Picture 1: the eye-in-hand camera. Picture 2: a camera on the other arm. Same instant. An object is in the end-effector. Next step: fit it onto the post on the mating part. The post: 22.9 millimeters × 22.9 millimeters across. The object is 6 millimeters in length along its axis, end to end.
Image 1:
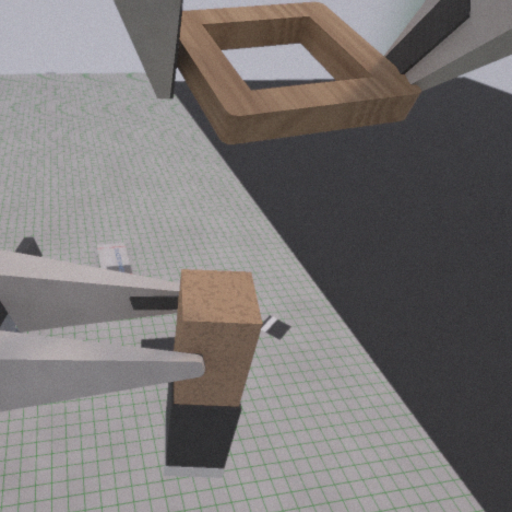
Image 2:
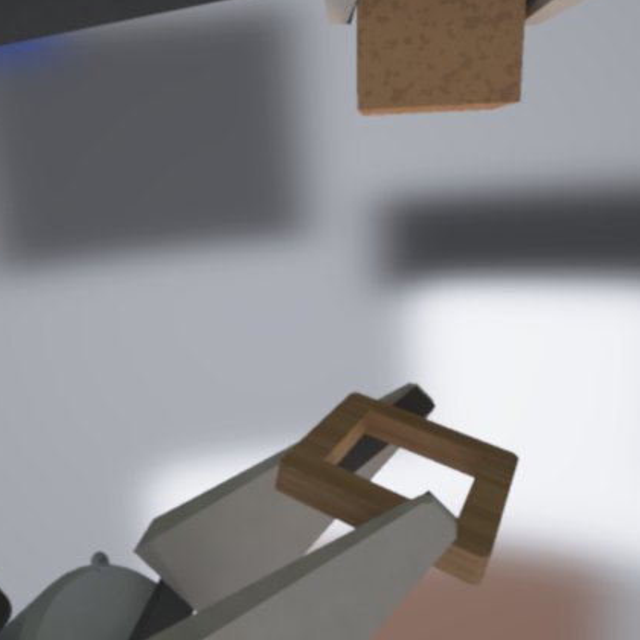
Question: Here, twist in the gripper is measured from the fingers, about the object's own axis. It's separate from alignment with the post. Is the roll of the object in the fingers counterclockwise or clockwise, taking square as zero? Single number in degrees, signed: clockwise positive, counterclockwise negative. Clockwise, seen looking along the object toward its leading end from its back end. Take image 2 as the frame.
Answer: -18
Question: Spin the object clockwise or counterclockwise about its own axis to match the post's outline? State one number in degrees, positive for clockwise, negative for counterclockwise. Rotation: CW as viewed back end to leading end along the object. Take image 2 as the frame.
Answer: +18
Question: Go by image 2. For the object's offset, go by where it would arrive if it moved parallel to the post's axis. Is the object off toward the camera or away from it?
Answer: away
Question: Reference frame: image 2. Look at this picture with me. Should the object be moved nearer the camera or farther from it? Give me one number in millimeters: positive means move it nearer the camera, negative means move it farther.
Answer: +2.6 mm
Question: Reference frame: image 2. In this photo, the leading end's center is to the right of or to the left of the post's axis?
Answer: left
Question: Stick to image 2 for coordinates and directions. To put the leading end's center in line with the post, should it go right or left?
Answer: right
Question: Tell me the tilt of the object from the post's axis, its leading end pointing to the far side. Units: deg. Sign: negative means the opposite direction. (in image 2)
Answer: -2
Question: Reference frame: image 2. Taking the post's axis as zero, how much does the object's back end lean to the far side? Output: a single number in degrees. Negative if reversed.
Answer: +2
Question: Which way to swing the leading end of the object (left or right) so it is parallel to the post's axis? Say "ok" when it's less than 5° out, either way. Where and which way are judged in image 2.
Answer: left
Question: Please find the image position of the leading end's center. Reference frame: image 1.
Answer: [274, 77]
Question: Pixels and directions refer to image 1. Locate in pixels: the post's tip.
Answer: [219, 294]
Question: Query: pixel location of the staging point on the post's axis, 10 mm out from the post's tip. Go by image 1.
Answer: [223, 269]
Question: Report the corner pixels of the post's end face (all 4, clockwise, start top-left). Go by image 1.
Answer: [181, 269], [251, 271], [262, 323], [183, 320]
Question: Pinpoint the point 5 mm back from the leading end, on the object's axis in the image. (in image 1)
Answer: [282, 53]
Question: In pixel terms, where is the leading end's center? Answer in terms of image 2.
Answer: [407, 457]
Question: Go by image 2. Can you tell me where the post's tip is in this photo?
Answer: [431, 109]
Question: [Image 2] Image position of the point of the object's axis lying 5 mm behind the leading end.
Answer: [401, 479]
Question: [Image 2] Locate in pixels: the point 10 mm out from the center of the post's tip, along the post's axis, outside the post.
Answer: [429, 172]
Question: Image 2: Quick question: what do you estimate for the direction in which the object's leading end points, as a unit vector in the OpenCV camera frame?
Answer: [0.16, -0.94, -0.31]
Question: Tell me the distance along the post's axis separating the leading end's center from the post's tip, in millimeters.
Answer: 64.2 mm
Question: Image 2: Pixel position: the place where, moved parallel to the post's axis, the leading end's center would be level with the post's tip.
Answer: [412, 111]
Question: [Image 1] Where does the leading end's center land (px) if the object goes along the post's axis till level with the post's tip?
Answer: [229, 301]
